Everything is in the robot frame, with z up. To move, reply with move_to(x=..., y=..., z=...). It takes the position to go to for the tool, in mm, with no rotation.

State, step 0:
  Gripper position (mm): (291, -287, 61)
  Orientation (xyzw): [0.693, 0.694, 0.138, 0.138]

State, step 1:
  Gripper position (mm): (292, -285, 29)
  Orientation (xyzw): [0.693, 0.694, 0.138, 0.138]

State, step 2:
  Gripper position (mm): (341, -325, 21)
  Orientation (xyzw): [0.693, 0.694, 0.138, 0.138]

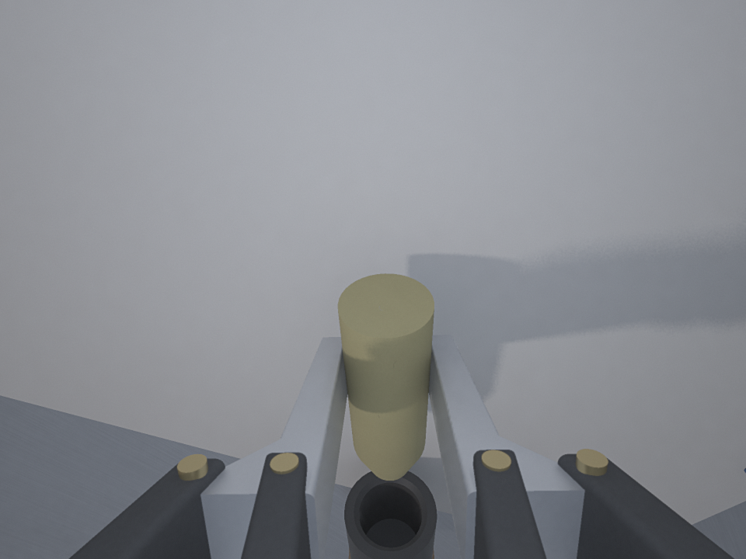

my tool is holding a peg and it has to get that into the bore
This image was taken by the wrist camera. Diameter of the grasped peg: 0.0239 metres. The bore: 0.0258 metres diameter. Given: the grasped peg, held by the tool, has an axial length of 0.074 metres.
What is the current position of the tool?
(341, -325, 21)
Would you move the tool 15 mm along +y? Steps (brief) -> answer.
Now at (341, -325, 21)
Move by (0, 15, 0)
x: 341 + 0 = 341
y: -325 + 15 = -310
z: 21 + 0 = 21
=> move_to(x=341, y=-310, z=21)
